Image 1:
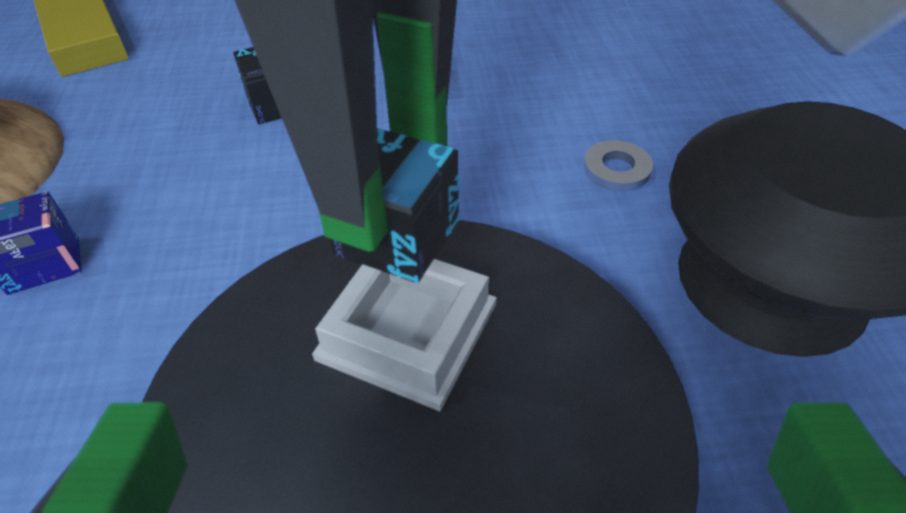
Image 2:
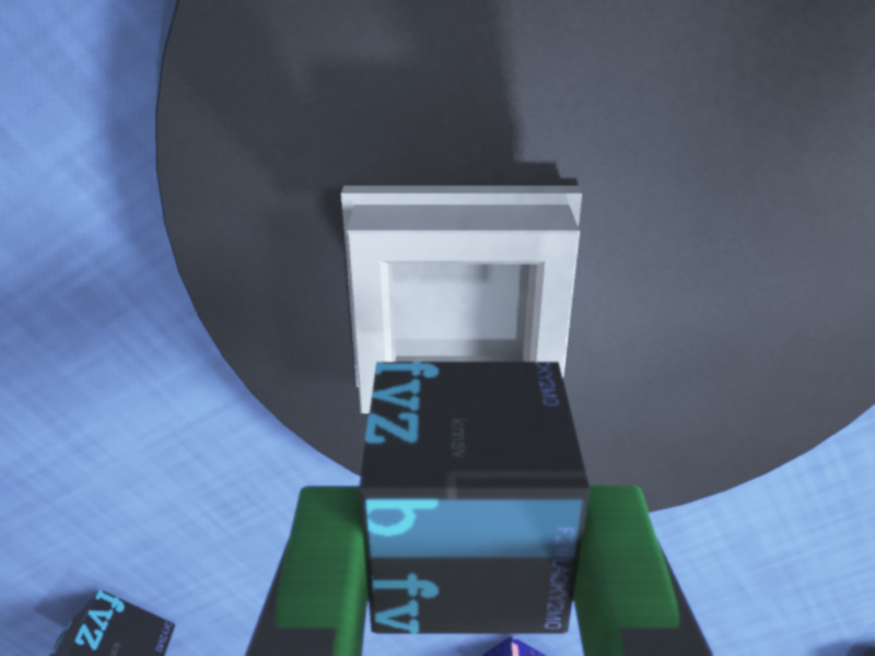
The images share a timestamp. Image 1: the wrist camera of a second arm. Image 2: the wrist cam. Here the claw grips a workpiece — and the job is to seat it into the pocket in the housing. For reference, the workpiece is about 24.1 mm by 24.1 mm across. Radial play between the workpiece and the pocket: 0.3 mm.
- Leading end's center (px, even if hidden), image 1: (397,239)
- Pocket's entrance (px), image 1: (404,301)
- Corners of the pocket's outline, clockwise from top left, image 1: (387,259), (461,284), (424,348), (345,318)
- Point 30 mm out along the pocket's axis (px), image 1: (396,227)
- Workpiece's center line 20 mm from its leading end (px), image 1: (391,180)
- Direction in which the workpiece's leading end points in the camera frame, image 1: [0.02, 0.67, 0.74]
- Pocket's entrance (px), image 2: (461,330)
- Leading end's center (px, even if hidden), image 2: (465,427)
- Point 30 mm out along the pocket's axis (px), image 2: (466,447)
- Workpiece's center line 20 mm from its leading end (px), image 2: (470,538)
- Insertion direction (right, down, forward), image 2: [0.00, -0.53, 0.85]
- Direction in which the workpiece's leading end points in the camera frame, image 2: [0.00, -0.53, 0.85]
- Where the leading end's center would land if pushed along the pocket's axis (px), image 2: (461,330)
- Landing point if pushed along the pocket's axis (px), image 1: (404,301)
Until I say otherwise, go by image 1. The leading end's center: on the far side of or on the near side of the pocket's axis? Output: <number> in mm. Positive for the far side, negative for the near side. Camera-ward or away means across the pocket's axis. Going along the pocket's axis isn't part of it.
0.0
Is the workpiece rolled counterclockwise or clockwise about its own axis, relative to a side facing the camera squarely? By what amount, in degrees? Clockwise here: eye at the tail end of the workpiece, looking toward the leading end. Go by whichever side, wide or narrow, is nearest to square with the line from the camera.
Clockwise, 33°
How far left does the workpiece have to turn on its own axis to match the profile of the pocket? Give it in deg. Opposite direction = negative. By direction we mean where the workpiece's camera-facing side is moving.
0
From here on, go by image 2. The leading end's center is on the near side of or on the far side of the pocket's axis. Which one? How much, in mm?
0.0 mm
